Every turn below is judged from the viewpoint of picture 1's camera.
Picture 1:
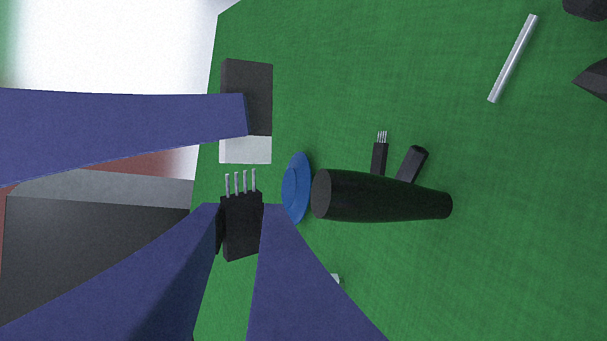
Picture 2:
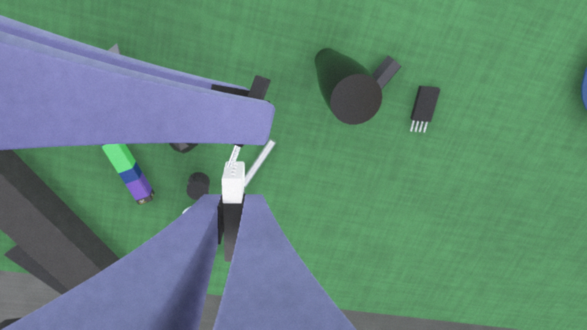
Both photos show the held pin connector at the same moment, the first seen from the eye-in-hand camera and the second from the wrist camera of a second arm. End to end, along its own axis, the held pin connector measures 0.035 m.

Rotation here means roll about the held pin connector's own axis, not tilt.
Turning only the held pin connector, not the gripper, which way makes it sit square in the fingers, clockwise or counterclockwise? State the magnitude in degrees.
30 degrees clockwise
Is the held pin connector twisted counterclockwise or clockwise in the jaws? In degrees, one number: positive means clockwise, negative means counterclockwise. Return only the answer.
-30
